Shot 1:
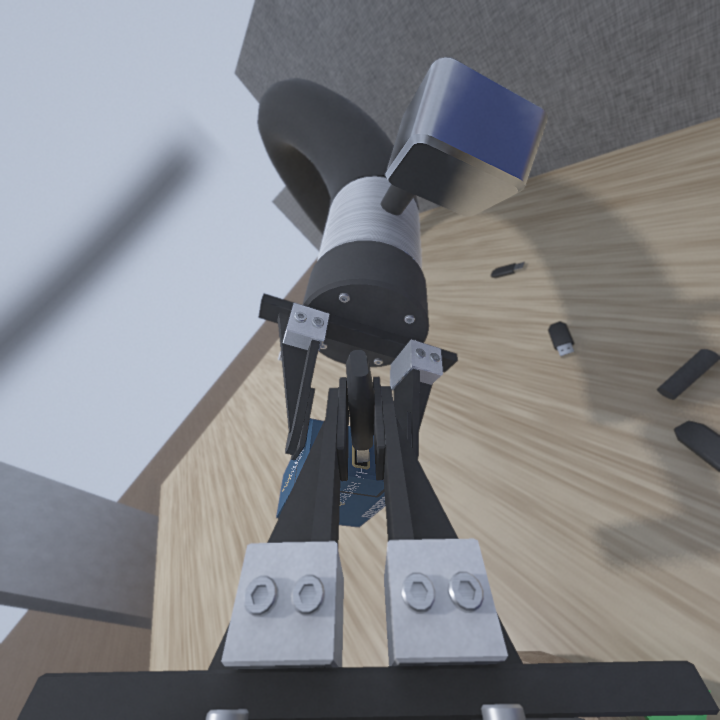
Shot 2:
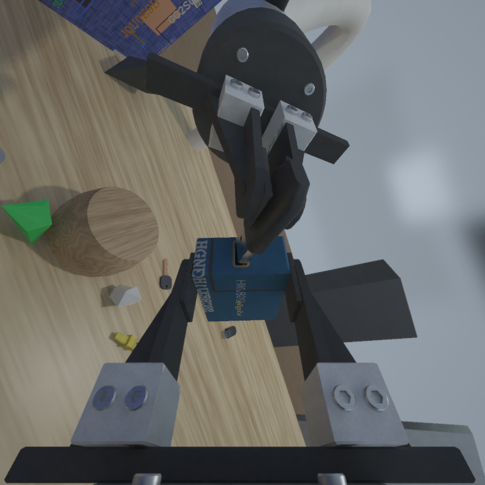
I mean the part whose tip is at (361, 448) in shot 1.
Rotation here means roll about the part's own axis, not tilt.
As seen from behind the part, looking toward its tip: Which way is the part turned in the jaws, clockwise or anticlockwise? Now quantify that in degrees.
5° anticlockwise
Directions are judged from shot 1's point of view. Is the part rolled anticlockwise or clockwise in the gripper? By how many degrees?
5° anticlockwise
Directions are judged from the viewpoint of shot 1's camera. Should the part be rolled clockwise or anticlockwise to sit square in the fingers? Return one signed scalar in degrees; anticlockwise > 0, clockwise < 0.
-5
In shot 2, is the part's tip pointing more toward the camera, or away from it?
Away
